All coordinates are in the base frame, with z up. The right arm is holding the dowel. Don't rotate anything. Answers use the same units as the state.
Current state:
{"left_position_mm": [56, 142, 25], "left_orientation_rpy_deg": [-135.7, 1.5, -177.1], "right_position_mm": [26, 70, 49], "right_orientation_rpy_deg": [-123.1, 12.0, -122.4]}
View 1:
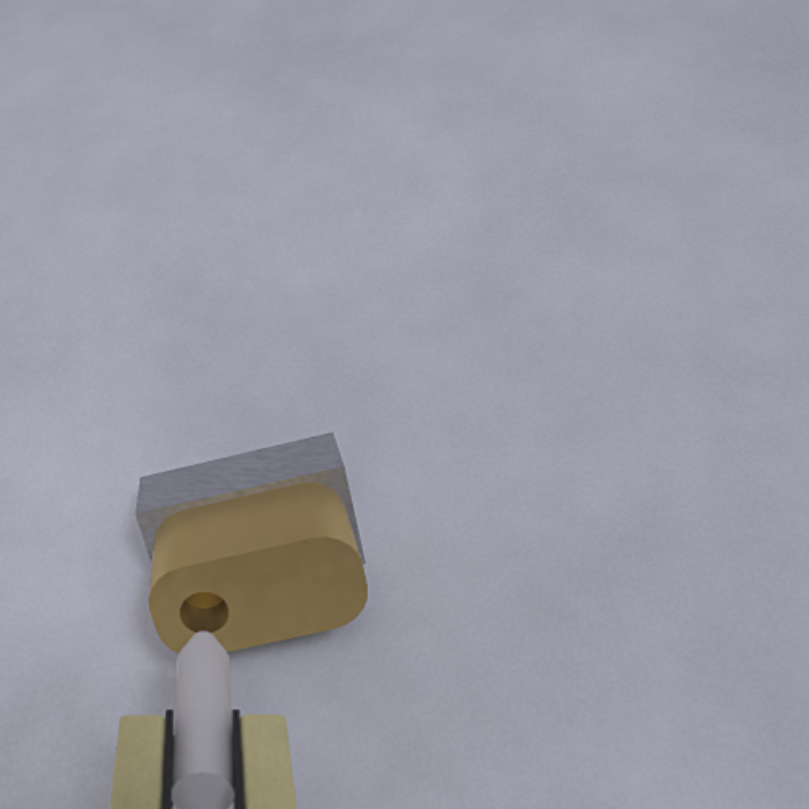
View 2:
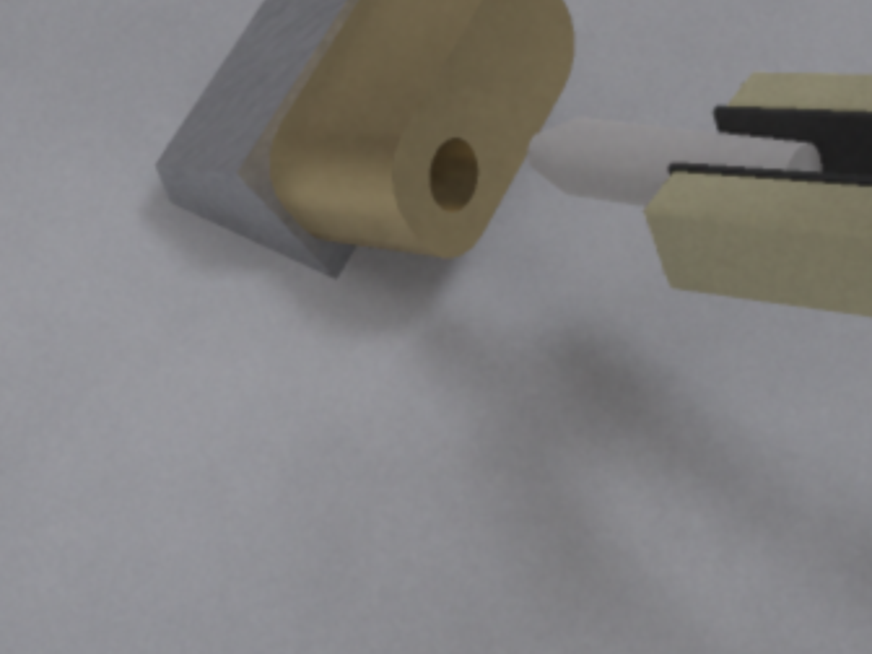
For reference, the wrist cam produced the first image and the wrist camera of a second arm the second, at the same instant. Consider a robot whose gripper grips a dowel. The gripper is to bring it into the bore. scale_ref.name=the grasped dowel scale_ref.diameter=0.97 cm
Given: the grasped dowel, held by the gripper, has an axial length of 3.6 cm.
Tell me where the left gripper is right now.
[56, 142, 25]
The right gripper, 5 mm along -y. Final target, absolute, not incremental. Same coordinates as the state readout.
[26, 65, 49]
